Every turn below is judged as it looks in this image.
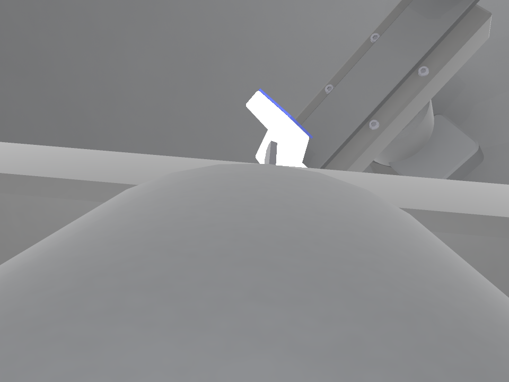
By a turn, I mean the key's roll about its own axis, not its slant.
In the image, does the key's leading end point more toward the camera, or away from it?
Away

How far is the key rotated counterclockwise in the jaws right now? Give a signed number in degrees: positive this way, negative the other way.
-16
